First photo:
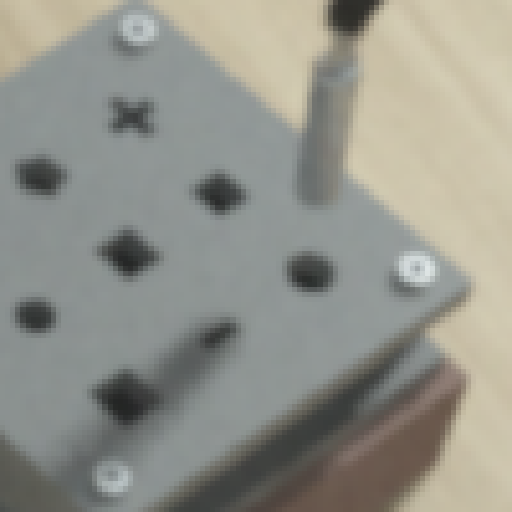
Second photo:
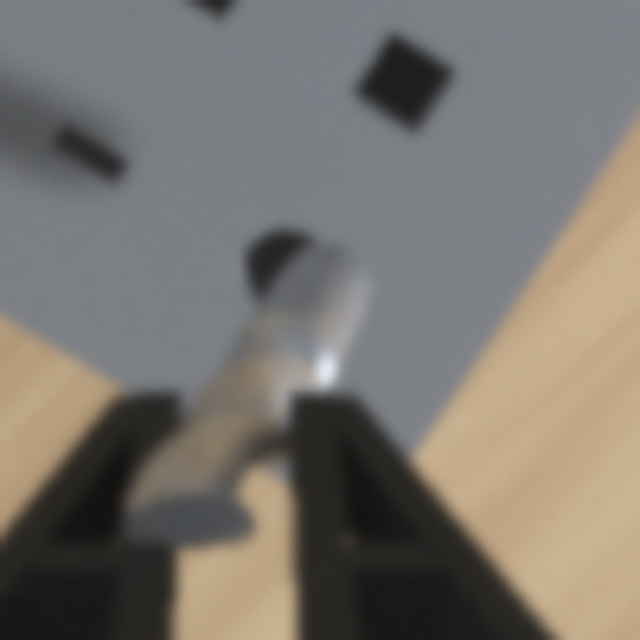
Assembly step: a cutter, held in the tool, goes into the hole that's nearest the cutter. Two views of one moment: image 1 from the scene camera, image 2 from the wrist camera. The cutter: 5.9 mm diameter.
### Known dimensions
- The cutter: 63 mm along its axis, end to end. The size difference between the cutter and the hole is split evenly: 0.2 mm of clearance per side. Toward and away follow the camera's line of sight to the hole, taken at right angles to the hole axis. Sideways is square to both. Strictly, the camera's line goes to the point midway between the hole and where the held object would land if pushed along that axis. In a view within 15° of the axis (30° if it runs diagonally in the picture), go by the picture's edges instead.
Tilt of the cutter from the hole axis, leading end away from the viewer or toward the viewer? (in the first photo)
away
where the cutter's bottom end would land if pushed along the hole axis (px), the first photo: [298, 250]
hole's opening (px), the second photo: [284, 271]
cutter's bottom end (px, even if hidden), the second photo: [328, 283]
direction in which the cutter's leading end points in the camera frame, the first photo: [0.12, 0.52, 0.85]
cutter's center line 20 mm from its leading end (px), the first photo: [331, 103]
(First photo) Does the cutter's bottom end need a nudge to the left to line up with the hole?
no
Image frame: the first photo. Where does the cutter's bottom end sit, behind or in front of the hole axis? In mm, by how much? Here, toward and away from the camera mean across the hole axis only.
3 mm behind
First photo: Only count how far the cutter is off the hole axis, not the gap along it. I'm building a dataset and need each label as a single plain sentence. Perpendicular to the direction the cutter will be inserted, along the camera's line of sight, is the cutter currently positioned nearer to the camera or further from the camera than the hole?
It is positioned further from the camera.
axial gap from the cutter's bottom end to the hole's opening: 12 mm
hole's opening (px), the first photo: [310, 272]
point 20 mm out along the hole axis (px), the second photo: [283, 346]
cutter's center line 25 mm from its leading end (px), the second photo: [286, 355]
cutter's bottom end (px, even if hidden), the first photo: [317, 191]
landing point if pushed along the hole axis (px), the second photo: [325, 241]
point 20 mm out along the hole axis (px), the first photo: [341, 176]
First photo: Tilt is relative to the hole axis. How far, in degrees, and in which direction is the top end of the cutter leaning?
5° to the left
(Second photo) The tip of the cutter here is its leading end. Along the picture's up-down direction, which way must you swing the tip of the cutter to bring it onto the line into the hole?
Upward
